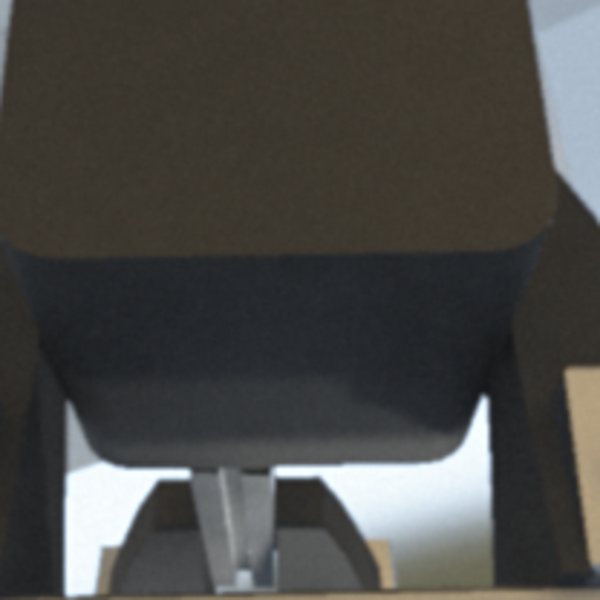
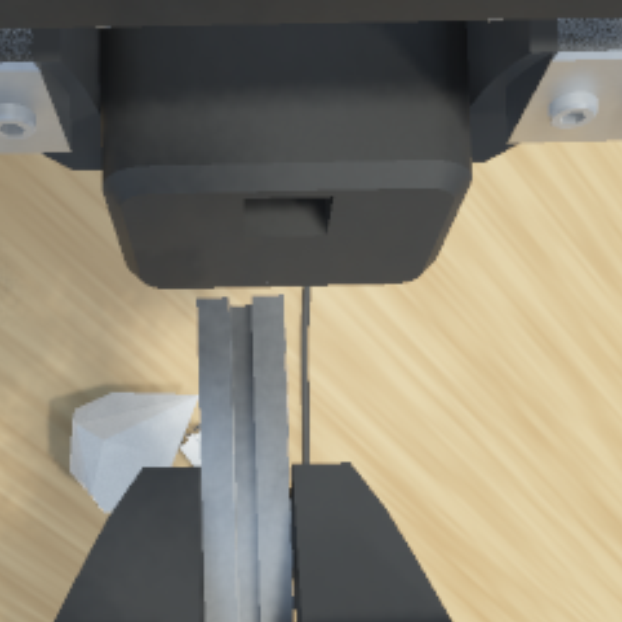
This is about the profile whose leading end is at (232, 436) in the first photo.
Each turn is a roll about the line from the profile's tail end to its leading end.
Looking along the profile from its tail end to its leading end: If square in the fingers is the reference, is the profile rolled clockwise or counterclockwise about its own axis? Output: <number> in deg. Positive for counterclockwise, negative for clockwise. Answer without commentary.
4
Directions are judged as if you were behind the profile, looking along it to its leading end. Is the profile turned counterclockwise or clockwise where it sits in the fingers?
Counterclockwise
